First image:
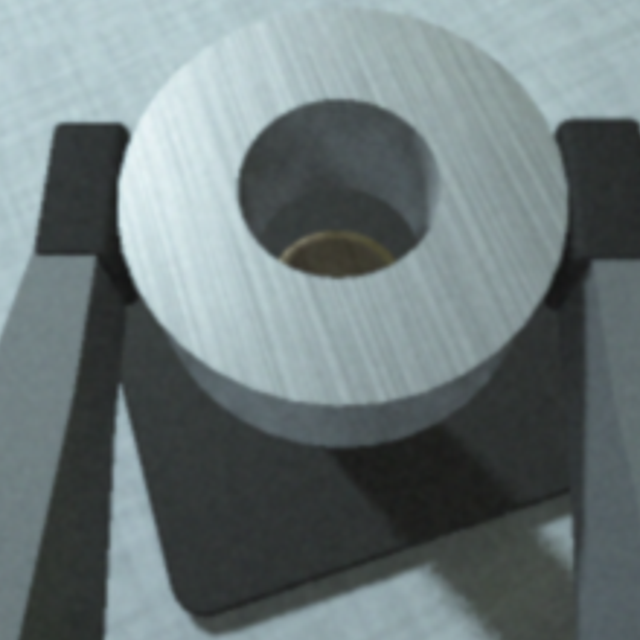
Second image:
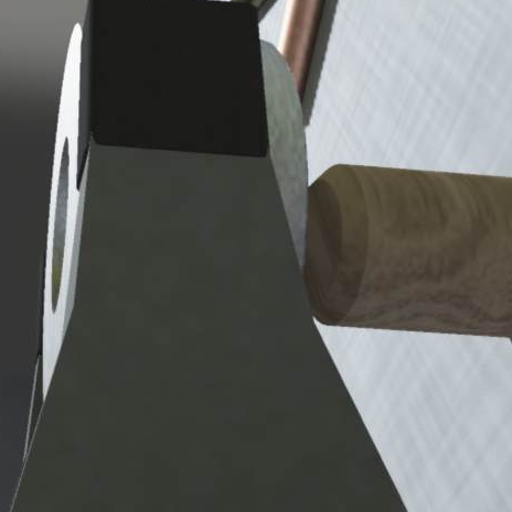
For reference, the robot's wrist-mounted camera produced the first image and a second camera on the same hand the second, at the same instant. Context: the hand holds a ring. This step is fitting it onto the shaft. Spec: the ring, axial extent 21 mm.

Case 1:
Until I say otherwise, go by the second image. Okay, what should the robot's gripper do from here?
It's lined up and straight, so slide it straight on.
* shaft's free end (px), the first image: (337, 289)
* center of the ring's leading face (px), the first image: (337, 262)
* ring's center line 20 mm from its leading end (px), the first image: (337, 187)
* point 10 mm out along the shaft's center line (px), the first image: (337, 260)
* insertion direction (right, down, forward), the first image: [0.08, 0.42, 0.91]
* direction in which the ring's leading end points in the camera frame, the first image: [0.08, 0.42, 0.91]
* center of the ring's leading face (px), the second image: (233, 238)
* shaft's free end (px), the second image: (314, 243)
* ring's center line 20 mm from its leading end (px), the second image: (65, 225)
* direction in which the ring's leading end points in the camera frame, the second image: [1.00, 0.07, 0.05]
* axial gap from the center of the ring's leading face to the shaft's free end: 9.7 mm
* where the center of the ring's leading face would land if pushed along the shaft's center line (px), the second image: (314, 243)
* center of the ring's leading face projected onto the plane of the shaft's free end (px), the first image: (337, 289)
